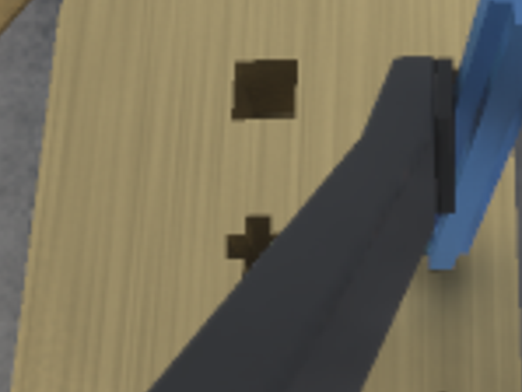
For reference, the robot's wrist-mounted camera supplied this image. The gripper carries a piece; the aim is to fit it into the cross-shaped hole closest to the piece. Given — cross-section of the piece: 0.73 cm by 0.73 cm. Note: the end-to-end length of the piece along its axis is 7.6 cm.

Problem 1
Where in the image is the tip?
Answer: (440, 241)

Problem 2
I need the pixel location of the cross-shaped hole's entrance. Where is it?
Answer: (440, 242)

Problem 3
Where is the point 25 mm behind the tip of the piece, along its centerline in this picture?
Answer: (462, 178)

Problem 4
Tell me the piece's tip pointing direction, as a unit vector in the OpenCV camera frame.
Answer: [-0.13, 0.50, 0.86]

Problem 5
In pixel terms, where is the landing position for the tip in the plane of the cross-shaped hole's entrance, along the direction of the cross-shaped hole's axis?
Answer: (440, 250)

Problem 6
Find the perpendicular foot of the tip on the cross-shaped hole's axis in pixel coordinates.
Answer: (439, 232)

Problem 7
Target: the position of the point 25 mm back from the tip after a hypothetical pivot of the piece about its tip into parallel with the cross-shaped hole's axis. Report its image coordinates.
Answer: (434, 177)

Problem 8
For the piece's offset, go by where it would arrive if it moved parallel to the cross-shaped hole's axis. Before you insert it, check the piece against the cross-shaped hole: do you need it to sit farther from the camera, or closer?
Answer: Farther

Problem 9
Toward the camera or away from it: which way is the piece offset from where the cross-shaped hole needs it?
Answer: Toward

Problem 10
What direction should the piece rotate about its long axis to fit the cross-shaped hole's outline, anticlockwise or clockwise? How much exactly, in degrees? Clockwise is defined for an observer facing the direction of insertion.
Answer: clockwise, 0.2 degrees

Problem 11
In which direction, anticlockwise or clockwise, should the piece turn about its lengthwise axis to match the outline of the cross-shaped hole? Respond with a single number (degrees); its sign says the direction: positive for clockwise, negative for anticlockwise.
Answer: 0.2

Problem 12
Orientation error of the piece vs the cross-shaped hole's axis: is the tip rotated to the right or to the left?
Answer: left

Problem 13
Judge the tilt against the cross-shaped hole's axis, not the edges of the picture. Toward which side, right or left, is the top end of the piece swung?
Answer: right
